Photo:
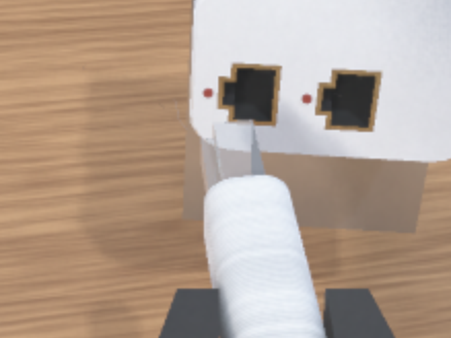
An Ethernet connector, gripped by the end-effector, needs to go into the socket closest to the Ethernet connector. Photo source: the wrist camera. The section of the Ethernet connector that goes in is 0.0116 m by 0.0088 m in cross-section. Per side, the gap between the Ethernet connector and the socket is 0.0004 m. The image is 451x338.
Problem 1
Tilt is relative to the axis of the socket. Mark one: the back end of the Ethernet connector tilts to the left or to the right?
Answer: right
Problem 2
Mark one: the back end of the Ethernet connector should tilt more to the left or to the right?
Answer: left
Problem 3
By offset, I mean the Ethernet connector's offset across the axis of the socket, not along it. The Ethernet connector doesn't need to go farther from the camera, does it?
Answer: Yes, it does.
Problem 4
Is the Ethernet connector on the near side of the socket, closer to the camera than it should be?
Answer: Yes
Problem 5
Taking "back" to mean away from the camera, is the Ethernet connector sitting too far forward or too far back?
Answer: too far forward
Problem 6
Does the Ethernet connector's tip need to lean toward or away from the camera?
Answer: It needs to lean away from the camera.
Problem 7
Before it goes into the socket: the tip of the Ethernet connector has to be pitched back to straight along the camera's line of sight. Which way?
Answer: Away from the lens
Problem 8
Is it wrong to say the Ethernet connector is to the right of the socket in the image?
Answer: Yes
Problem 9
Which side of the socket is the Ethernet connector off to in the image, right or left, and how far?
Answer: Left, 4 mm
